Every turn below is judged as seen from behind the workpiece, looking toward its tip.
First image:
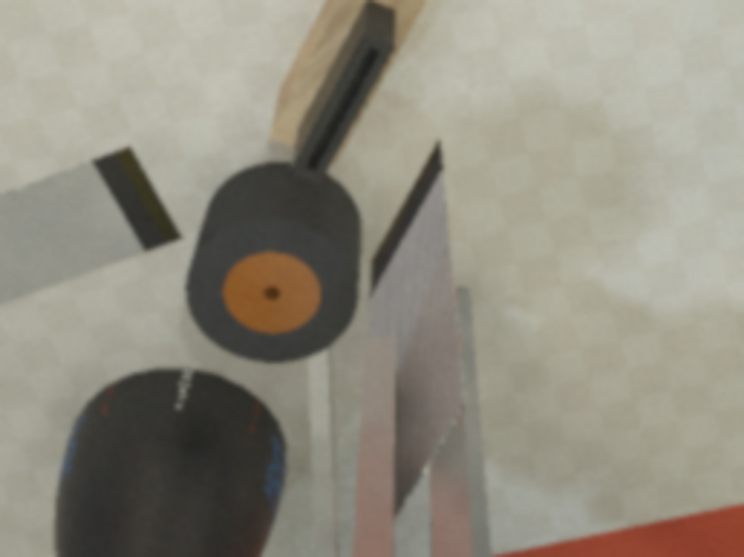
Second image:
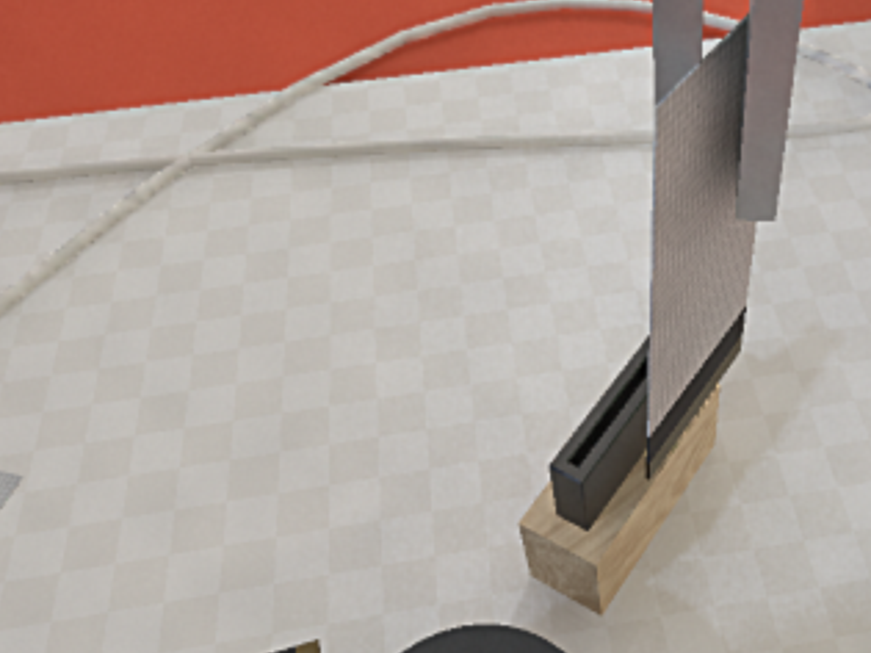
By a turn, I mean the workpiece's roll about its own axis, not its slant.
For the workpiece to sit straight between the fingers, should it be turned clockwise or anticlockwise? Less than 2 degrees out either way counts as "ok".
Anticlockwise
